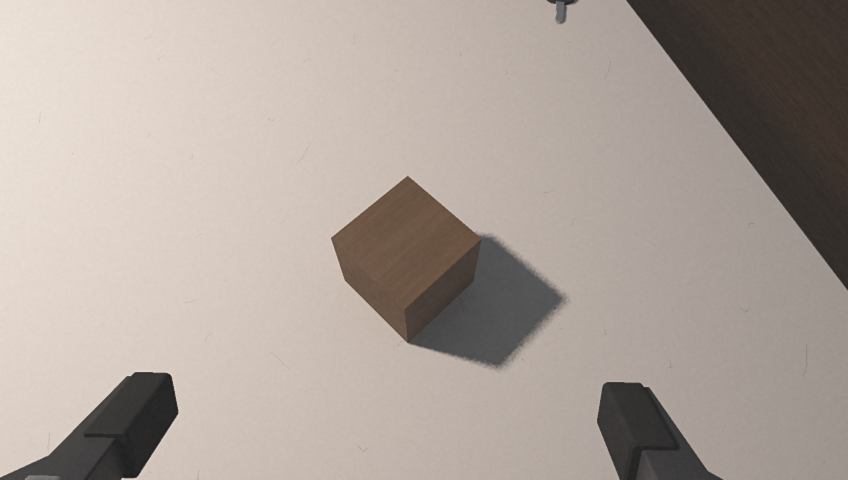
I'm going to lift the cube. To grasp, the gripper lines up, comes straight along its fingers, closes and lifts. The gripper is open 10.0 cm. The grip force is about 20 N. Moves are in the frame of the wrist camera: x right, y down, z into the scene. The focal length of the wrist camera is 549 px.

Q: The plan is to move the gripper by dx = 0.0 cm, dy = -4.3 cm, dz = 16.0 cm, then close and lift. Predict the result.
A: It's held firmly, and lifts cleanly.
